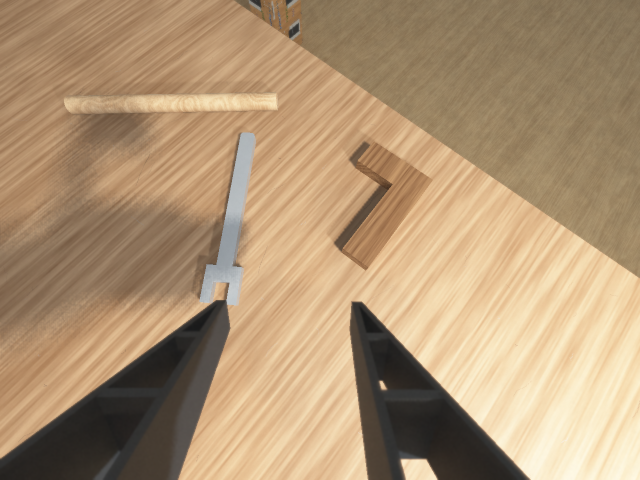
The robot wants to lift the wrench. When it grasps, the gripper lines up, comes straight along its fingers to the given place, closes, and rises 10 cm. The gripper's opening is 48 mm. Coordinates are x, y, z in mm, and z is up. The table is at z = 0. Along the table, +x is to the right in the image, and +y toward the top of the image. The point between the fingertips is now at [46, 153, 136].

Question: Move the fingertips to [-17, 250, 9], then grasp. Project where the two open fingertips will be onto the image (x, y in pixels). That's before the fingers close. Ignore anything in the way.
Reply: [209, 207] and [262, 208]

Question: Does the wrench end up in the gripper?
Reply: Yes
